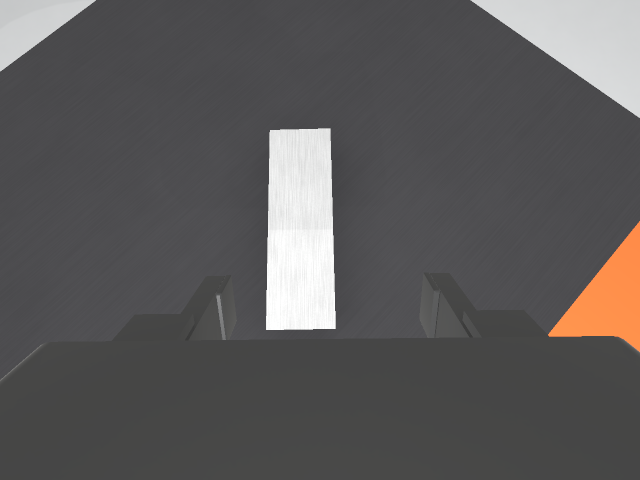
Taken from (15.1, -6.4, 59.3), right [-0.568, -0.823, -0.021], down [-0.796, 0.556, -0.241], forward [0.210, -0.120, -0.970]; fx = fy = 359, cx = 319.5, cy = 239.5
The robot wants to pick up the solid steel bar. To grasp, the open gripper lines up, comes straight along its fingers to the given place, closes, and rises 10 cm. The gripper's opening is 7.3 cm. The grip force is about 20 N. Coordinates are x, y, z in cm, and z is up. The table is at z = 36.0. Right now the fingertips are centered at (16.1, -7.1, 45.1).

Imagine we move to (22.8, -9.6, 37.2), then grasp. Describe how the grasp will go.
It's held firmly, and lifts cleanly.
